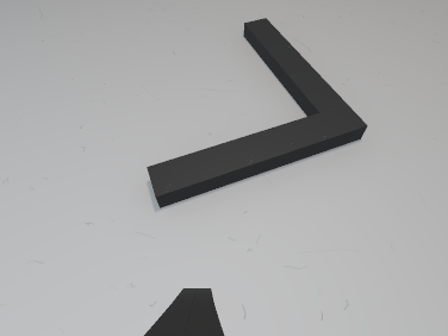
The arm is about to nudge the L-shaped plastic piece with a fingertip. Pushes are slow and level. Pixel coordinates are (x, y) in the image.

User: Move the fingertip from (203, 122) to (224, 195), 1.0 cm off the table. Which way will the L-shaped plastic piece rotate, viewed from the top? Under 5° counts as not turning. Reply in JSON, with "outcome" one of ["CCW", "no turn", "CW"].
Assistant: {"outcome": "CCW"}
